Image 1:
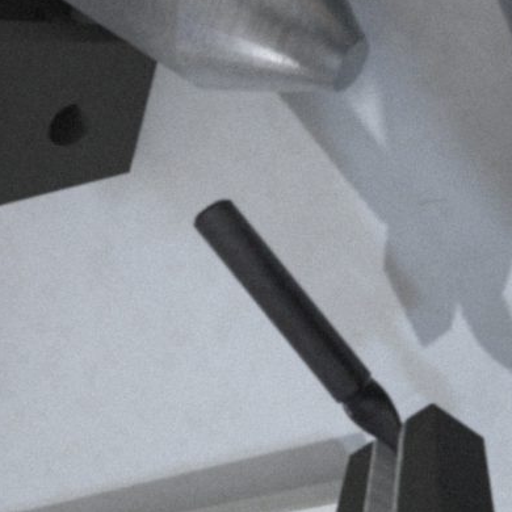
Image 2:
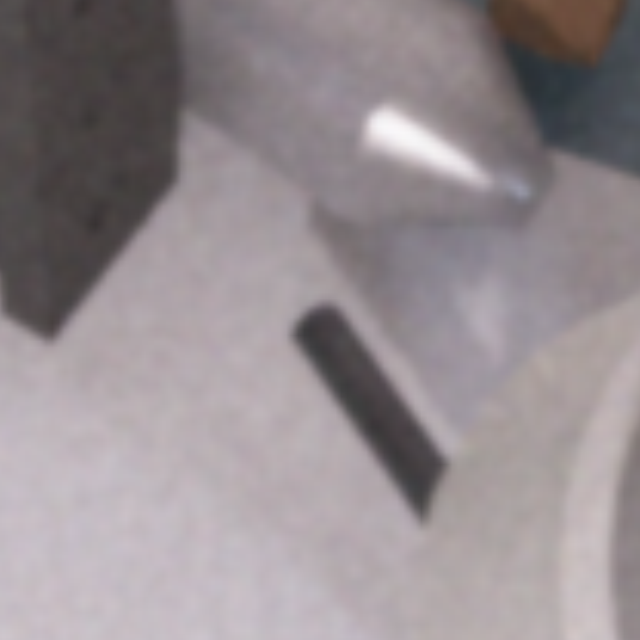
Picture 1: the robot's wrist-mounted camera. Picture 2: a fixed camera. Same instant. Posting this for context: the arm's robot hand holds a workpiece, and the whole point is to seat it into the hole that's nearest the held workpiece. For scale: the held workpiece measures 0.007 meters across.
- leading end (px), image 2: (311, 318)

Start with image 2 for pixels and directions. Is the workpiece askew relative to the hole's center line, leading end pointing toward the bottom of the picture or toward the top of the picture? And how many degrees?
22 deg up

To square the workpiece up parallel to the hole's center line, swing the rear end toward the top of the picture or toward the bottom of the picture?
up
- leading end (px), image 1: (209, 209)
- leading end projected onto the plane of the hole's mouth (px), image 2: (107, 198)

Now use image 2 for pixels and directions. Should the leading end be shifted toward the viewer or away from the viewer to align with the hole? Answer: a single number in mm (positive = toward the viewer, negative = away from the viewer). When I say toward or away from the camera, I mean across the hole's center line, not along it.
-1.0

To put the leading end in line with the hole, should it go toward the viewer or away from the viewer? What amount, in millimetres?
1.0 mm away
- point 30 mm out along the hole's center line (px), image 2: (315, 324)
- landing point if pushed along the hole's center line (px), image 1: (65, 126)

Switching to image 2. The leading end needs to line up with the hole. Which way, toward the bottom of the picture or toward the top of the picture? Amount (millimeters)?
0.4 mm down
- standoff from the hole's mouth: 29.5 mm
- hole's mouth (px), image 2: (107, 202)

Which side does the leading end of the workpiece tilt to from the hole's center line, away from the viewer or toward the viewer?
away

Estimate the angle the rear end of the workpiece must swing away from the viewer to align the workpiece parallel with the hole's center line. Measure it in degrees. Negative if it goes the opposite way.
11
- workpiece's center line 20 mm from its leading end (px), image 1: (288, 307)
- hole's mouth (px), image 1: (70, 125)
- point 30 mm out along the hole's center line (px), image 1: (216, 209)

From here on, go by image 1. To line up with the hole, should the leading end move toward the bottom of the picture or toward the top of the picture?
up

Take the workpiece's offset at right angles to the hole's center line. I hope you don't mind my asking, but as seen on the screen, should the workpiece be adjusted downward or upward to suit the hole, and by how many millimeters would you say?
Upward, 0.6 mm
